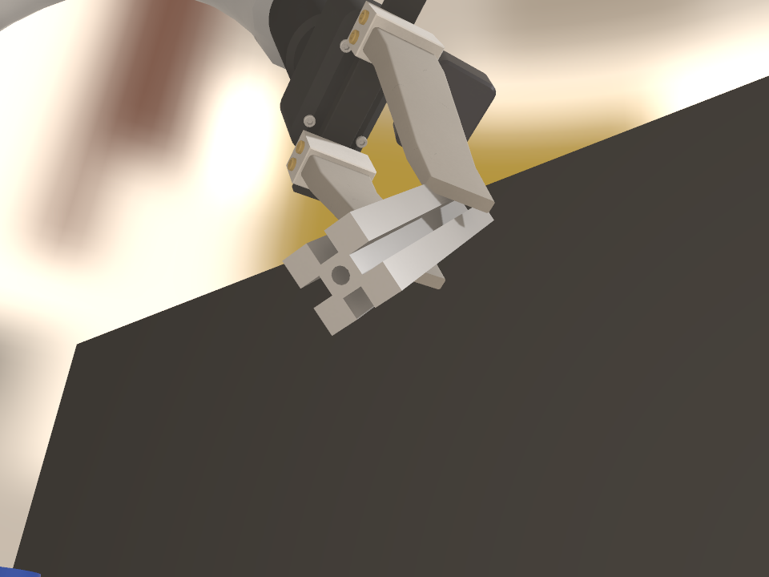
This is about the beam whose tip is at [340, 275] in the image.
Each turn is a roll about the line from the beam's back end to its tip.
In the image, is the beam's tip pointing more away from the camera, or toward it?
Toward
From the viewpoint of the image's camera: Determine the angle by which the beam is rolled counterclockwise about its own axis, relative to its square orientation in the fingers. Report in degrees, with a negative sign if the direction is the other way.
-23
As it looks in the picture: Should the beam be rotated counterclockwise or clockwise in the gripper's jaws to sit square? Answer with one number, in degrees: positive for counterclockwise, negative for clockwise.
23
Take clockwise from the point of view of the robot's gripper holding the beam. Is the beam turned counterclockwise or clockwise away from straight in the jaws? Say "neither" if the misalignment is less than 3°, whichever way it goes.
Counterclockwise
